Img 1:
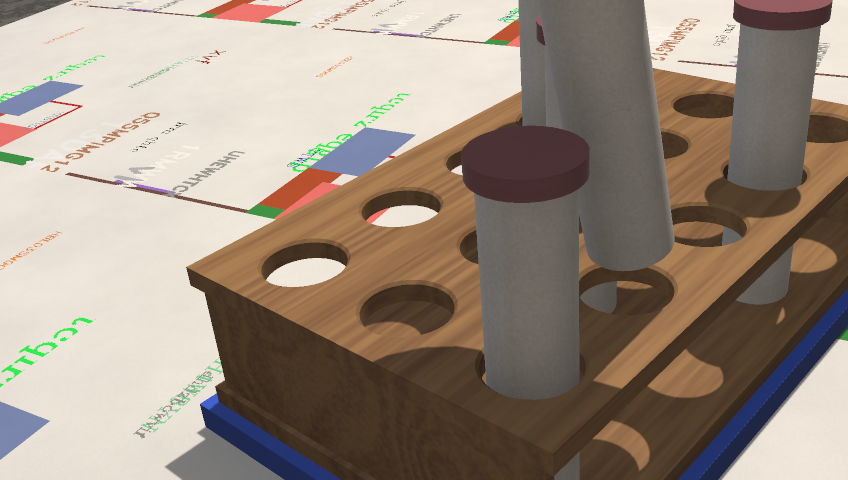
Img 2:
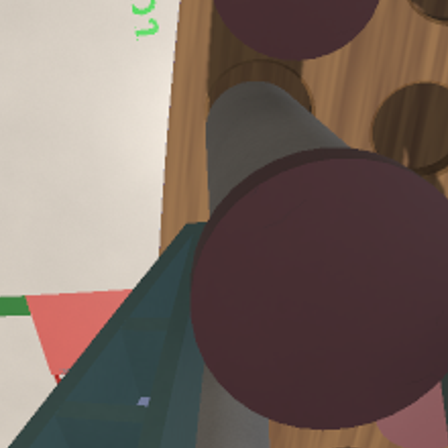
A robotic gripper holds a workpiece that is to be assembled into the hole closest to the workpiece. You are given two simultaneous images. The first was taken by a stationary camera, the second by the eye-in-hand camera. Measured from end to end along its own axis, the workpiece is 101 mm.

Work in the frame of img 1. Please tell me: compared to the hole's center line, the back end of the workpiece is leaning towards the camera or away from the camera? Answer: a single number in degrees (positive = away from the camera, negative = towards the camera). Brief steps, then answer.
If it were straight, the workpiece would be seen about 60° from end-on
It's seen about 52° from end-on
Its back end leans 60 - 52 = 8° towards the camera, so its tip points away from the camera
So: -8
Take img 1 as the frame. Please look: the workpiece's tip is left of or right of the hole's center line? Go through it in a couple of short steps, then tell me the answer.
Tip at [630, 245], hole at [625, 286]
Gap along the axis ≈ 13.1 mm
Pushed straight in, it lands at [629, 288]
Its miss has a component of 4.0 px right
Scale that way ≈ 3.83 px/mm
Offset = 4.0 / 3.83 = 1.0 mm
So: Right
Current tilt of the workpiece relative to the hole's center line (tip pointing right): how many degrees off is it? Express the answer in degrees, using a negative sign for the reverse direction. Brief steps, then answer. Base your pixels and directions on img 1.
Tip at [630, 245]
50 mm back along its center line: [602, 76]
If it were straight, that would be at [635, 61]
The difference has a component of 32.0 px left
At about 4.41 px/mm, that's 32.0 / 4.41 = 7.3 mm
Its back end leans asin(7.3 / 50) = 8° that way, so its tip points right
So: 8
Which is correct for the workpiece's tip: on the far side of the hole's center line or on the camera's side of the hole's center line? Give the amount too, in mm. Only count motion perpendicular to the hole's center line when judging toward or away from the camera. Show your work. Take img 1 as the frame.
Img 1: tip at [630, 245], hole at [625, 286]
Img 2: tip at [254, 129], hole at [259, 113]
Let g be the gap along the axis, d the offset away from img 1's camera, and s the offset to the right in img 1
s ≈ 1.0 mm
In img 1 it looks 10.5 mm out along the axis: 0.84 g + 0.54 d = 10.5
In img 2 it looks 3.8 mm out along the axis: 0.32 g + 0.88 d + 0.36 s = 3.8
Solving: g = 13.0 mm, d = -0.8 mm
So: 0.8 mm to the camera's side
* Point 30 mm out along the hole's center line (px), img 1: [627, 186]
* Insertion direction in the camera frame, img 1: [0.08, 0.87, 0.49]
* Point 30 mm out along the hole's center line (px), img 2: [261, 159]
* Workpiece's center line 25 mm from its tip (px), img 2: [264, 150]
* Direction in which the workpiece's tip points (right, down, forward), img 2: [-0.17, -0.15, 0.97]
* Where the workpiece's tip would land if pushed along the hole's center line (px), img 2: [254, 111]
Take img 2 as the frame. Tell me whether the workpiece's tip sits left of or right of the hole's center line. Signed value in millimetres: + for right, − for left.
-1.3
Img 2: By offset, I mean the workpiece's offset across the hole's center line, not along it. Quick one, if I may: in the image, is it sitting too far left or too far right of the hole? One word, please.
left
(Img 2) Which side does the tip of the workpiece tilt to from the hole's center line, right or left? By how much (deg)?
4° left
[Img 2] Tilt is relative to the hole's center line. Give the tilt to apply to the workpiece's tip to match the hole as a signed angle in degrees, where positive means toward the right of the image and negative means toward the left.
+4°
